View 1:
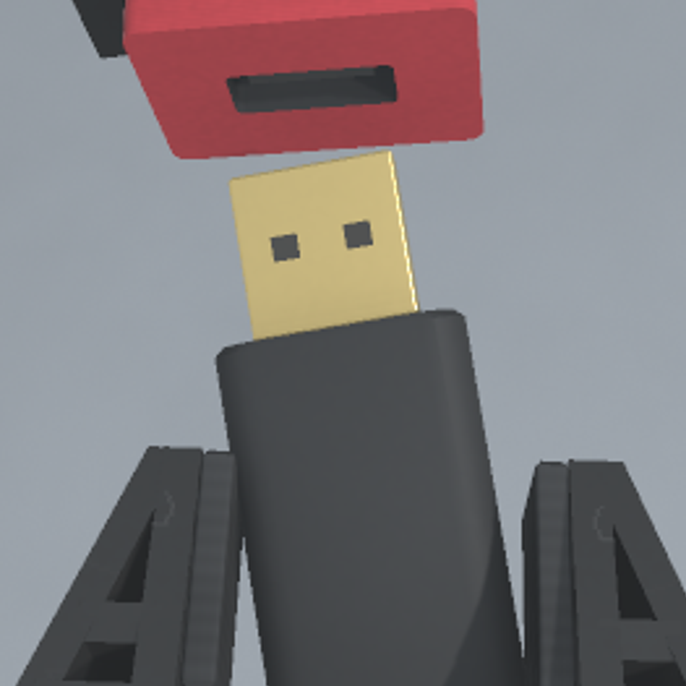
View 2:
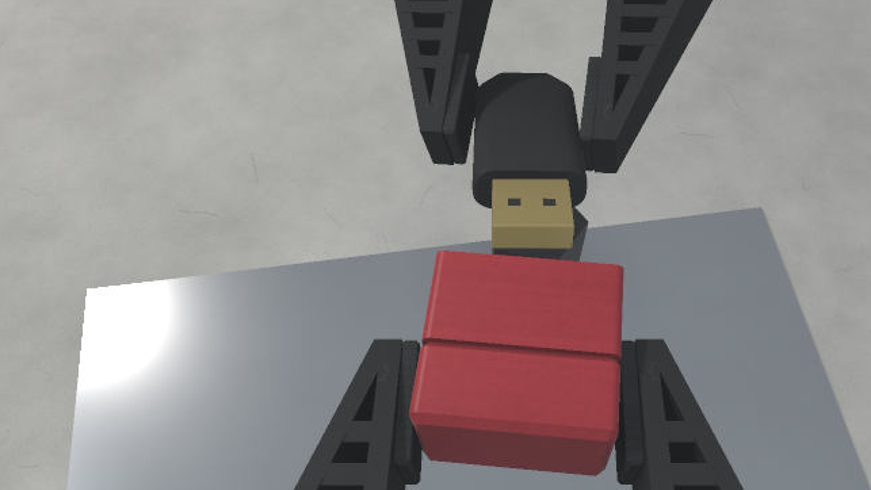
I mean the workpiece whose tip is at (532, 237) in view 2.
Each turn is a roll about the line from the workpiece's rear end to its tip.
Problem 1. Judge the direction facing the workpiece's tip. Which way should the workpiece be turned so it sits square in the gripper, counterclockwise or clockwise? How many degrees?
counterclockwise, 4°
